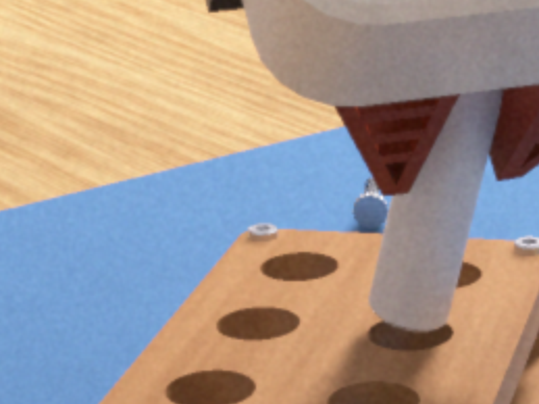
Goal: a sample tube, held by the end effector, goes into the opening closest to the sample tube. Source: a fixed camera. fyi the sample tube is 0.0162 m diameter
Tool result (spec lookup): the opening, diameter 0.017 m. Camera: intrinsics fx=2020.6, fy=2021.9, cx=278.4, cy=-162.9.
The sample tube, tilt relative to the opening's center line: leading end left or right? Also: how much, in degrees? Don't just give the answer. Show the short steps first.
Leading end at [407, 312]
30 mm back along its center line: [440, 175]
If it were straight, that would be at [400, 165]
The difference has a component of 38.7 px right
At about 5.17 px/mm, that's 38.7 / 5.17 = 7.5 mm
Its back end leans asin(7.5 / 30) = 14° that way, so its leading end points left
So: left, 14 deg
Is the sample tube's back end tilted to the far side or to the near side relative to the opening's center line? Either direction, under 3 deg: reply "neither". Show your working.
If it were straight, the sample tube would be seen about 68° from end-on
It's seen about 62° from end-on
Its back end leans 68 - 62 = 6° to the near side, so its leading end points to the far side
So: near side
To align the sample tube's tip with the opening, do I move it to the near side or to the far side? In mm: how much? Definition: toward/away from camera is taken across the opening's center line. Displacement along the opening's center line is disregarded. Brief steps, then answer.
Leading end at [407, 312], opening at [410, 333]
Gap along the axis ≈ 3.8 mm
Pushed straight in, it lands at [408, 330]
Its miss has a component of 2.3 px to the far side
Scale that way ≈ 2.03 px/mm
Offset = 2.3 / 2.03 = 1.1 mm
So: near side, 1.1 mm
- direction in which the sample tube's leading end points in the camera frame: [-0.19, 0.94, 0.27]
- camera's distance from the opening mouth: 41.0 cm
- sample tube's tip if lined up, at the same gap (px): [409, 314]
